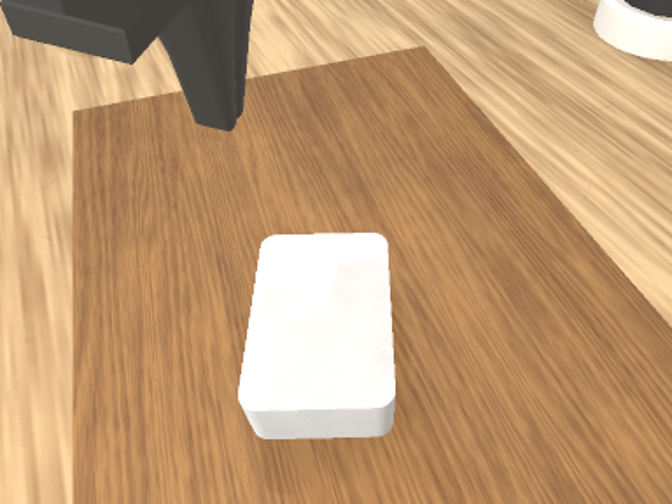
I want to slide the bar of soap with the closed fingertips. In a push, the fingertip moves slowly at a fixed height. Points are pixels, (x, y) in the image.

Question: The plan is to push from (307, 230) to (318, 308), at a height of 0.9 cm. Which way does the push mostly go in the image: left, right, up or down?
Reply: down

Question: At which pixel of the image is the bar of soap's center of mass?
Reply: (323, 328)

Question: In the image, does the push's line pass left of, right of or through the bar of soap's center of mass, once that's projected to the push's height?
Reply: Through it

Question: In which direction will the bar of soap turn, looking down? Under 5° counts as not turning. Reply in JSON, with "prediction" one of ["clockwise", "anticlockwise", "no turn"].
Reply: {"prediction": "no turn"}
